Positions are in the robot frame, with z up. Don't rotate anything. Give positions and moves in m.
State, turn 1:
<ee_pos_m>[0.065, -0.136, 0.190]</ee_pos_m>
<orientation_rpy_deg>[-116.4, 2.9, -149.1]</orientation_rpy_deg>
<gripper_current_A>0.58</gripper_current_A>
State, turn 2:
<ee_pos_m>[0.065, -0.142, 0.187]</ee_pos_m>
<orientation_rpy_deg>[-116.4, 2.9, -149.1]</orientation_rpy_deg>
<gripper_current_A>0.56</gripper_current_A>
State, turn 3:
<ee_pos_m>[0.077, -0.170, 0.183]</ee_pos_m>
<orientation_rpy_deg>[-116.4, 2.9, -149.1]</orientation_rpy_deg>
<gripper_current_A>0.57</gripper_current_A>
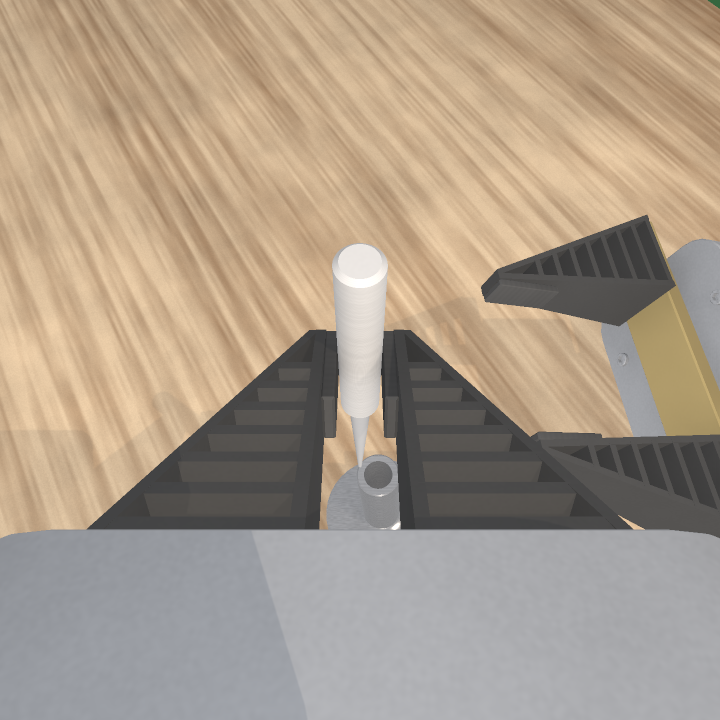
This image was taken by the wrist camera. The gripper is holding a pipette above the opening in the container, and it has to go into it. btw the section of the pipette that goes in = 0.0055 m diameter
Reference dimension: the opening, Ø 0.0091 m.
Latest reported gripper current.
0.57 A

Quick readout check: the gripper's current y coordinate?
-0.170 m

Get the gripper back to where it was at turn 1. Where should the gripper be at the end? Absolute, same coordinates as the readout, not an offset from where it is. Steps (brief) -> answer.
Now at [0.077, -0.170, 0.183]
Move by [-0.012, 0.034, 0.007]
x: 0.077 - 0.012 = 0.065
y: -0.170 + 0.034 = -0.136
z: 0.183 + 0.007 = 0.190
Answer: [0.065, -0.136, 0.190]
